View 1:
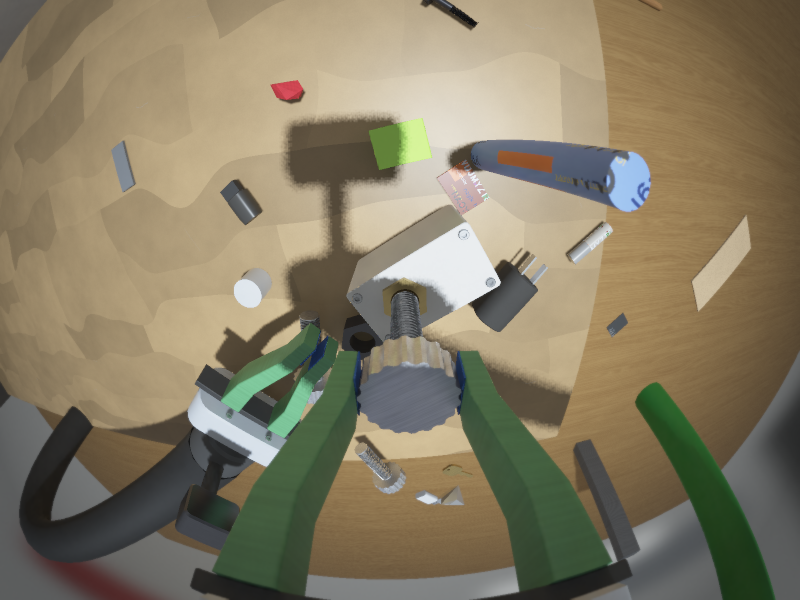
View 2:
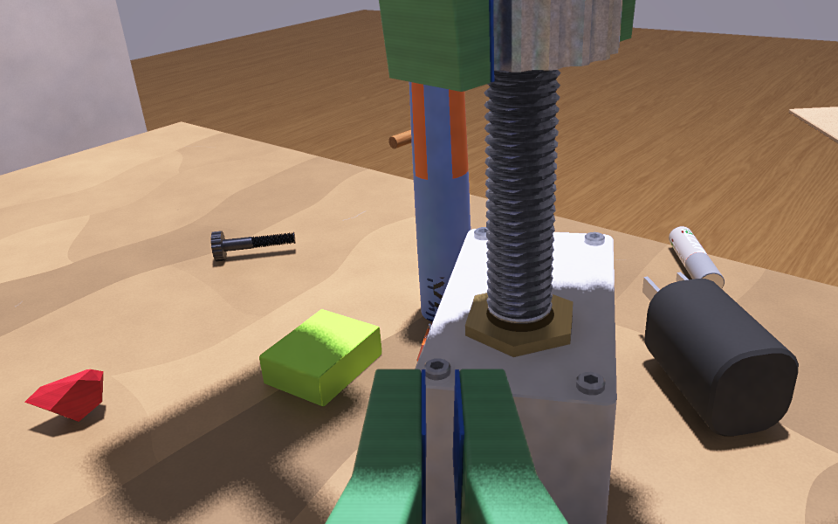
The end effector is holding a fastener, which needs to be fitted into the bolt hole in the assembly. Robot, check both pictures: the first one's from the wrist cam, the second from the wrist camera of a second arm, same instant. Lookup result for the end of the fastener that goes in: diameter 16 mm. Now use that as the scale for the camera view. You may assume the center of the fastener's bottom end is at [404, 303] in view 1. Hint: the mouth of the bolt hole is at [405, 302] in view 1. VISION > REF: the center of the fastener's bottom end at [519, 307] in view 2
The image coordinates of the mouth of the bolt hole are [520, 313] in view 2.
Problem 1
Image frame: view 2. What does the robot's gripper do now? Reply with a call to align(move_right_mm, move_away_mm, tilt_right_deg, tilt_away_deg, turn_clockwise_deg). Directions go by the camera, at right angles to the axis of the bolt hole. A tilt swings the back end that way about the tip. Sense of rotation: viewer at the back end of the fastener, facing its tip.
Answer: align(0.2, -0.1, 0, 0, 0)
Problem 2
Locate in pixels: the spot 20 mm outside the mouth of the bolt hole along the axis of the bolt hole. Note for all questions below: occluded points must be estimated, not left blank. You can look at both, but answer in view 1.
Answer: [405, 320]
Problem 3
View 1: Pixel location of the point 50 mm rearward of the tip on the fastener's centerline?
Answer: [407, 357]
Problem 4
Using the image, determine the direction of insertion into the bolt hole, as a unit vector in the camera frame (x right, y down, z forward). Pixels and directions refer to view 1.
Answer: [0.00, -0.46, 0.89]
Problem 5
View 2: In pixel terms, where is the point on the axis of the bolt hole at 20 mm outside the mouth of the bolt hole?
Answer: [520, 240]
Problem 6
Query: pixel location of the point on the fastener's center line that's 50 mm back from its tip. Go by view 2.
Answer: [521, 106]
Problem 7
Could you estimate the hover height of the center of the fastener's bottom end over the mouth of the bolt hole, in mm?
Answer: 2 mm
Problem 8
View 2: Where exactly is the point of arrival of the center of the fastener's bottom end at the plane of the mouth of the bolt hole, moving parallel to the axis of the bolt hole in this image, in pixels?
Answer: [519, 313]
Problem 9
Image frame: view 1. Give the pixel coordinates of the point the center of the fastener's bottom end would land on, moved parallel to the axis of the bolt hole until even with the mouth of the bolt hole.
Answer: [404, 301]
